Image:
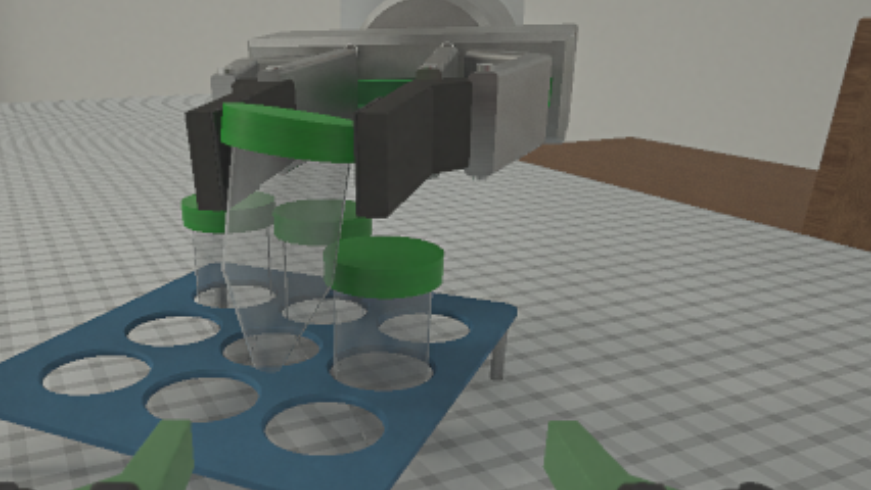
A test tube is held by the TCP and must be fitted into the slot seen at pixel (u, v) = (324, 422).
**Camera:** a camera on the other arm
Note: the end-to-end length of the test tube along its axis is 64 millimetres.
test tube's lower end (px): [267, 367]
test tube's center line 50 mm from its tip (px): [289, 174]
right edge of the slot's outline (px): [384, 419]
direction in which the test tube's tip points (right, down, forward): [-0.15, 0.91, 0.38]
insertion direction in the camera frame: [0.00, 0.90, 0.44]
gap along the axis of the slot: 11.5 mm
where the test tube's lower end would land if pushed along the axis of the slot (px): [269, 405]
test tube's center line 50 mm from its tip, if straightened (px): [256, 174]
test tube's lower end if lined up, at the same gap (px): [324, 382]
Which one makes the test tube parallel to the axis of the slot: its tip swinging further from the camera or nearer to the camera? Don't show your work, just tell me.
further
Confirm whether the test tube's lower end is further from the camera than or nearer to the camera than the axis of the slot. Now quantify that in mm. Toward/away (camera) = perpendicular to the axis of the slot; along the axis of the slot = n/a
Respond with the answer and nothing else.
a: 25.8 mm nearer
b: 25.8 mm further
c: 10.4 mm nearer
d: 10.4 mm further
d
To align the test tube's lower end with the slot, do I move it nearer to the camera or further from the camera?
nearer
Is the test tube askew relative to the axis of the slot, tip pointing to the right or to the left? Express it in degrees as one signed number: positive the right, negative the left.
-9
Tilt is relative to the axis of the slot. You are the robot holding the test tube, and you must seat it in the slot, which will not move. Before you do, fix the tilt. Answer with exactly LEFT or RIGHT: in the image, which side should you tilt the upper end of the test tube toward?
LEFT
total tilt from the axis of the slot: 9 deg
